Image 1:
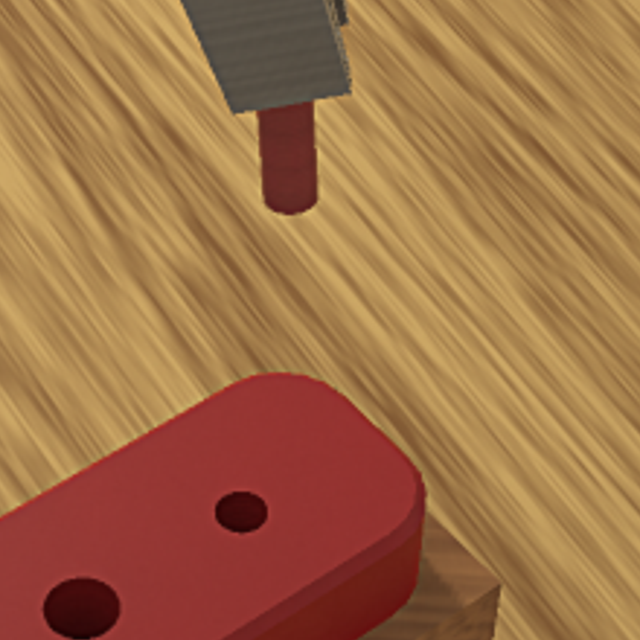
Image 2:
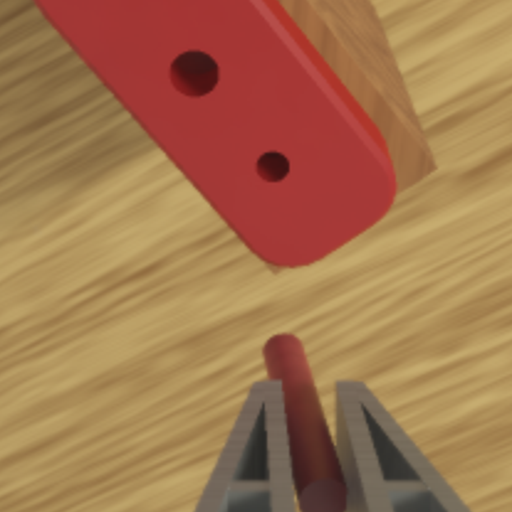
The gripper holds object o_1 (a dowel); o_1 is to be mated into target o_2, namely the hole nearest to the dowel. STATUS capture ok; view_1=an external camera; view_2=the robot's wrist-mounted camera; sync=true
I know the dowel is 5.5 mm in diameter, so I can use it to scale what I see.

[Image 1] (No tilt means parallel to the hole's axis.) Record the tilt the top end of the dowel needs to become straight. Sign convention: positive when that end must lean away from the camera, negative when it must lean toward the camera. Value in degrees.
-6°
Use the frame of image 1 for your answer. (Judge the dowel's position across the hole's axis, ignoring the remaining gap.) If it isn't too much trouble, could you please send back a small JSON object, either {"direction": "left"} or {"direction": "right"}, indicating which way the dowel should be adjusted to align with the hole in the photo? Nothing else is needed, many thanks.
{"direction": "left"}
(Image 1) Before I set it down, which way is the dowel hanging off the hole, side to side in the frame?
Right
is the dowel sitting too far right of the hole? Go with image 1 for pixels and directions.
yes
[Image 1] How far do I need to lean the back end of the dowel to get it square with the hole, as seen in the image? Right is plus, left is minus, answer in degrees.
5°
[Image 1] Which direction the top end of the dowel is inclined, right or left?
It is inclined to the left.
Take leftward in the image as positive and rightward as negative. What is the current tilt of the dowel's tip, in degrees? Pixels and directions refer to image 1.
-5°
